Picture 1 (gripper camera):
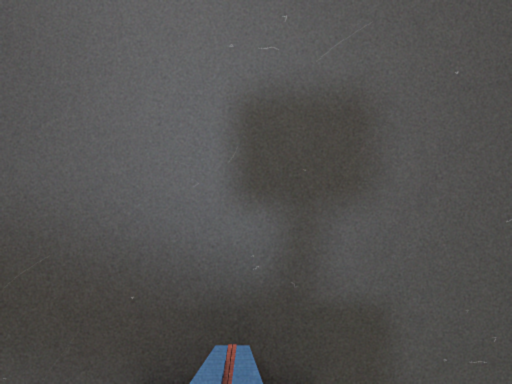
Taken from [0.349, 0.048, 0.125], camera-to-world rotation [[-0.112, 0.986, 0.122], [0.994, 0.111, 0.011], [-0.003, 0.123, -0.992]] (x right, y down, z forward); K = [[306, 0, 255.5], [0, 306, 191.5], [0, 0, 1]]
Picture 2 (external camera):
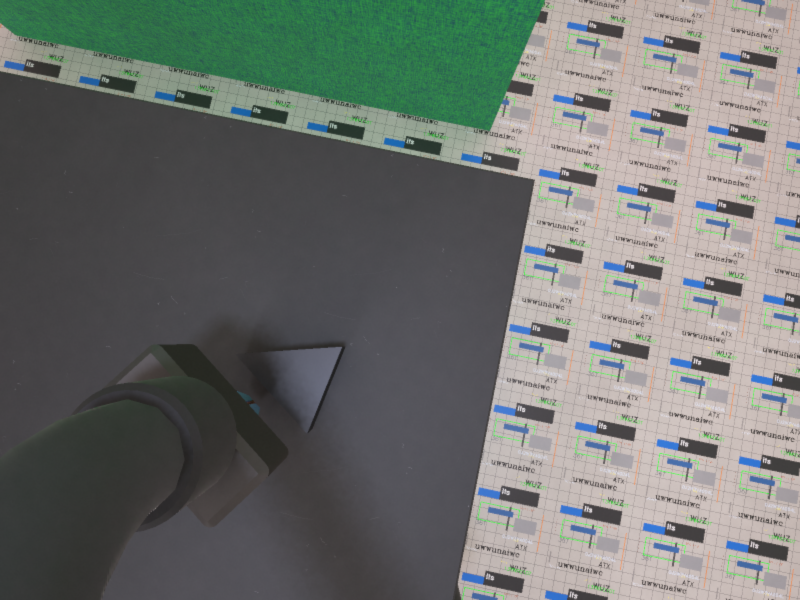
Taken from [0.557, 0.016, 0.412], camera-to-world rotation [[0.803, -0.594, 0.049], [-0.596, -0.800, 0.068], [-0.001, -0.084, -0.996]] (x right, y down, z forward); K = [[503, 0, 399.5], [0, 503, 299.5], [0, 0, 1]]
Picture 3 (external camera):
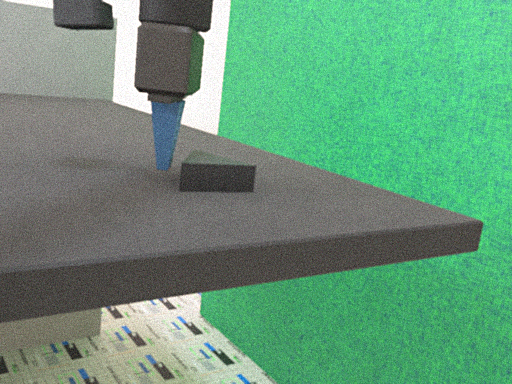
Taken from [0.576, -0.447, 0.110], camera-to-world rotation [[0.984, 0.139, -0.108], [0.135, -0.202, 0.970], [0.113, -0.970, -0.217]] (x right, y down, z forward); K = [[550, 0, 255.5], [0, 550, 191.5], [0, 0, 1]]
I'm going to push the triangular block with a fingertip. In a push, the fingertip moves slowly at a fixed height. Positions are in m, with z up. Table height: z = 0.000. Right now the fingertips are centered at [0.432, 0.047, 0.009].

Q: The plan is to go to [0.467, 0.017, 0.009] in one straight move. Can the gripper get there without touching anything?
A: No.
